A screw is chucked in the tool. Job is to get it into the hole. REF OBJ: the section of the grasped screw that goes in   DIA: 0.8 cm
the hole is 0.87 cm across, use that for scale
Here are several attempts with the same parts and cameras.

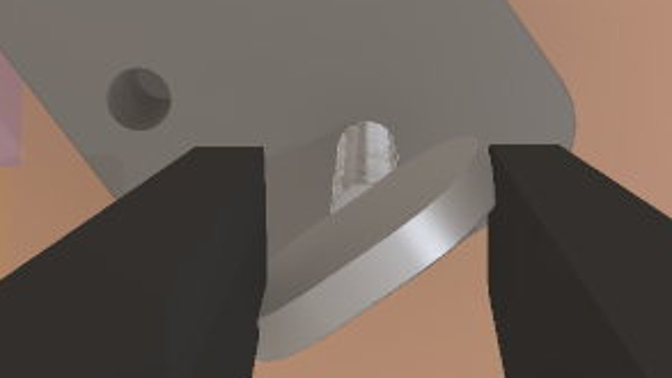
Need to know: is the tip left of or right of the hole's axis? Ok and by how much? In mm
right, 30.9 mm
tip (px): (367,148)
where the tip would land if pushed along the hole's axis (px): (367,143)

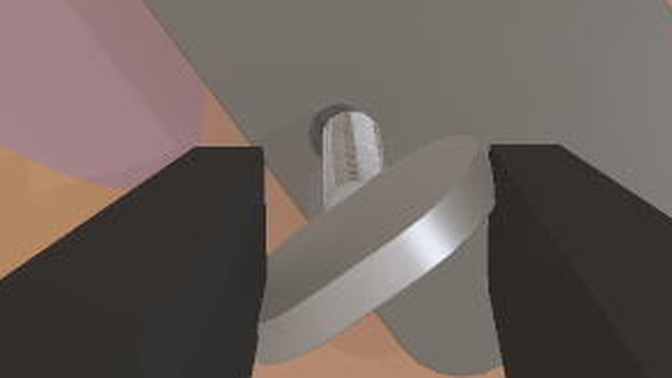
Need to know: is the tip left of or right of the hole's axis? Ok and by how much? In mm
right, 1.9 mm
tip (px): (351,138)
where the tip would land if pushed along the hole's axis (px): (352,121)
